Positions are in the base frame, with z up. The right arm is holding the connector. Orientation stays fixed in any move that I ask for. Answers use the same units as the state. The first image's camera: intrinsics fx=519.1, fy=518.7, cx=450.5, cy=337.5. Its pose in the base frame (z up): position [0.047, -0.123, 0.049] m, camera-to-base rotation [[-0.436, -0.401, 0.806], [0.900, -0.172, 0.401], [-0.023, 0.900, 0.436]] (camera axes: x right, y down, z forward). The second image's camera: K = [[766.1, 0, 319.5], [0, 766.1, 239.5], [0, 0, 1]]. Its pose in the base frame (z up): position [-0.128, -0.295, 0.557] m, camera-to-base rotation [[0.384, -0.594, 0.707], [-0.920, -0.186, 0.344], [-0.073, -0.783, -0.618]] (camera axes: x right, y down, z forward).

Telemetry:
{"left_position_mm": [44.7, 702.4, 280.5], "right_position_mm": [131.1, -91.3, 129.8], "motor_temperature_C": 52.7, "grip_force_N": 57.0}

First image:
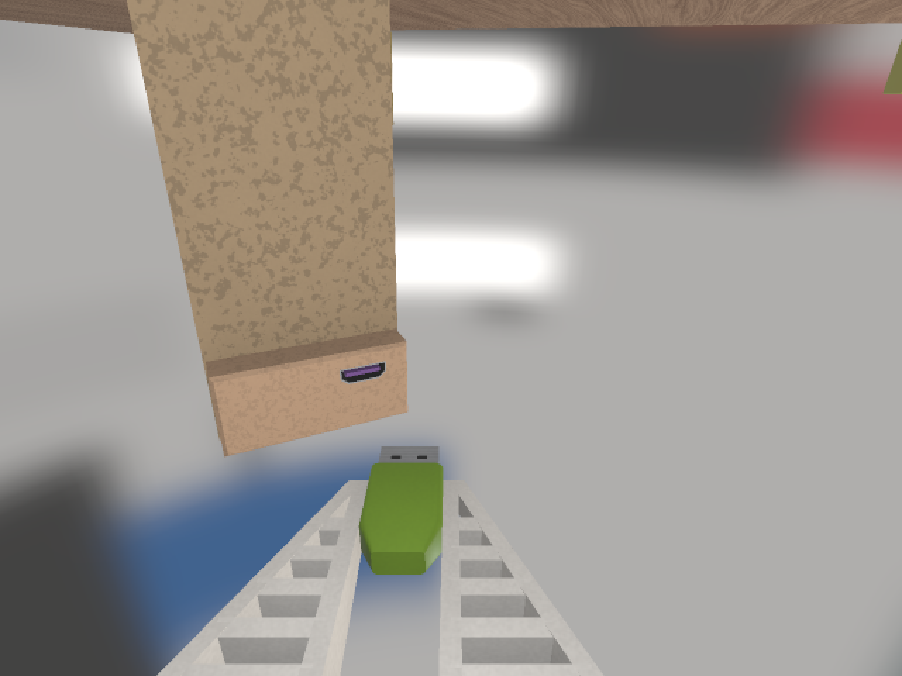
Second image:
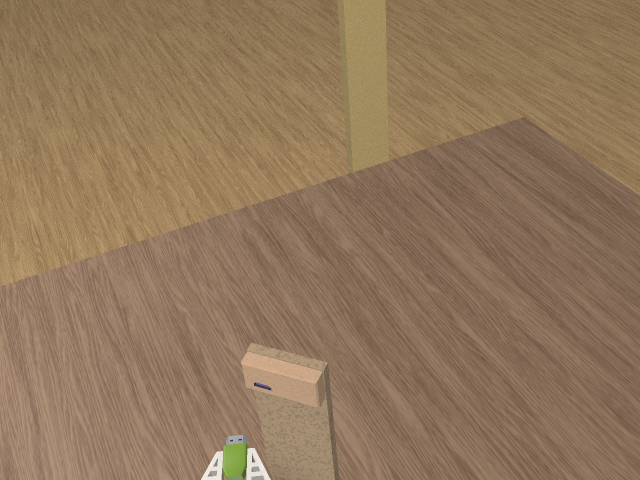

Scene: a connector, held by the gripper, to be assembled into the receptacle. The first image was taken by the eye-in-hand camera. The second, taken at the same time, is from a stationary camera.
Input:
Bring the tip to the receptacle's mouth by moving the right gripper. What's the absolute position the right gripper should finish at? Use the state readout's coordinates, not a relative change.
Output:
[176.8, -89.2, 131.6]

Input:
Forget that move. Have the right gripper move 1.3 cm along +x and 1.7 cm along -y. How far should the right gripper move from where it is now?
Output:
[13.0, -17.0, 0.0]
